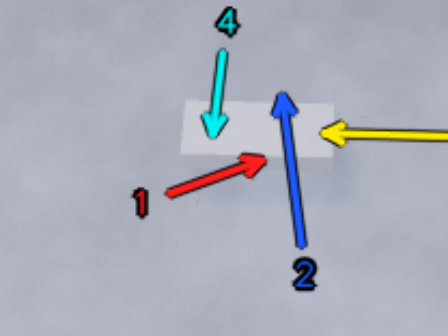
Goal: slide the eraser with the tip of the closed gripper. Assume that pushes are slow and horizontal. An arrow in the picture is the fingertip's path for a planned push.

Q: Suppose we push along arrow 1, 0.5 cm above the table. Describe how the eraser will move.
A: It slides along with almost no turn.
